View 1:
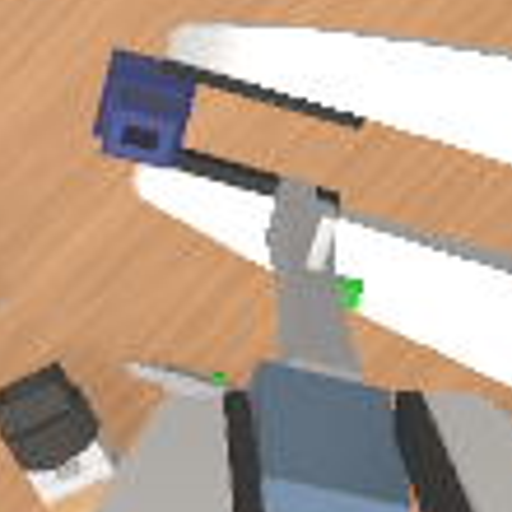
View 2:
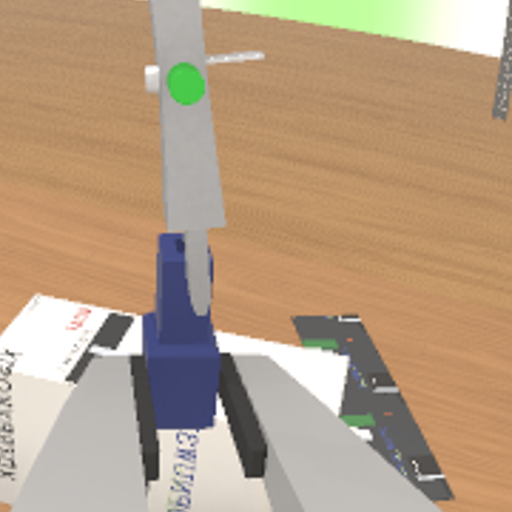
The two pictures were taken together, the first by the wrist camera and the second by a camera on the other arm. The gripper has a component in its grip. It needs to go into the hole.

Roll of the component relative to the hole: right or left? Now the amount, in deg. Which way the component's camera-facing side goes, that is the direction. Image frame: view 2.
Can't tell exactly from this view: somewhere between 21° left and 11° right. A closer look or another angle would help.

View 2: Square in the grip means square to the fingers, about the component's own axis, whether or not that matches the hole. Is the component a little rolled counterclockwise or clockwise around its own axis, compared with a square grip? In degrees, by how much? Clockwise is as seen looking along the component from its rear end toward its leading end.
Unclear from this view: somewhere between 21° clockwise and 11° counterclockwise. A closer look or another angle would help.

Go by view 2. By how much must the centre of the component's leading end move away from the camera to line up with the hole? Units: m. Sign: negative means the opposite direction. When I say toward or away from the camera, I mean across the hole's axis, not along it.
0.0181

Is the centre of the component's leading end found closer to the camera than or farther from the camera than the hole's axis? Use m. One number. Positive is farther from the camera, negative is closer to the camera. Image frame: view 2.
-0.0181

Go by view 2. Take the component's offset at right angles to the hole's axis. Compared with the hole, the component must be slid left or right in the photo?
Left

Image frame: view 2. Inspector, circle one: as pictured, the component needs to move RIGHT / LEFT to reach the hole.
Left

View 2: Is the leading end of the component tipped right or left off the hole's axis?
Right

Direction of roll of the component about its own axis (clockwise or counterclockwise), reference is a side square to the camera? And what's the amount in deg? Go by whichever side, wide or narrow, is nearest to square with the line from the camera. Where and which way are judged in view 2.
Hard to tell from this view: probably between 8° clockwise and 27° counterclockwise. I'd look again from closer, or from another side.
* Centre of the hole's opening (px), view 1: (140, 137)
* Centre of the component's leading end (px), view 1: (294, 180)
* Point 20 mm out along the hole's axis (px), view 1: (134, 189)
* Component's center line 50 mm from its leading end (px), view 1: (321, 423)
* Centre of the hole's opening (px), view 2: (185, 245)
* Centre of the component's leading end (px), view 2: (200, 311)
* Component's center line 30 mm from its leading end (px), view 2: (175, 21)
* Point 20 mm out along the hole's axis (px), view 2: (191, 86)
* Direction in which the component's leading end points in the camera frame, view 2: [0.13, 0.91, 0.39]
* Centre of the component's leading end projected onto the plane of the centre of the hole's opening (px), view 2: (200, 316)
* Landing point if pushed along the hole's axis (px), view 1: (294, 179)

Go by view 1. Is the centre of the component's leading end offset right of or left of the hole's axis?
Right

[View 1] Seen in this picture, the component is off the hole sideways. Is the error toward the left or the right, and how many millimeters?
Toward the right, 17.1 mm
